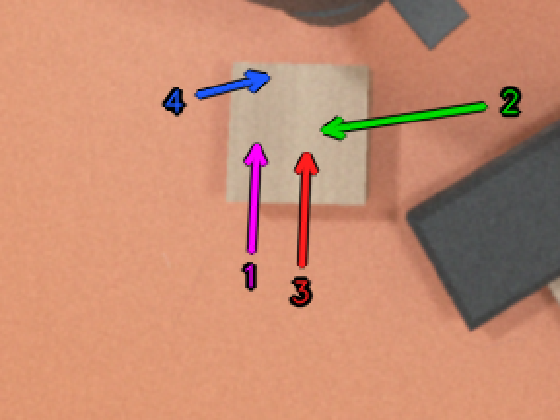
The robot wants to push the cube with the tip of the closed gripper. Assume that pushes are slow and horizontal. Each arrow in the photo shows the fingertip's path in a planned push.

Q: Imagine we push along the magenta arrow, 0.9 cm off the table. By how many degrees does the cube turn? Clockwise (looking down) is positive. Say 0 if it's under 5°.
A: 37
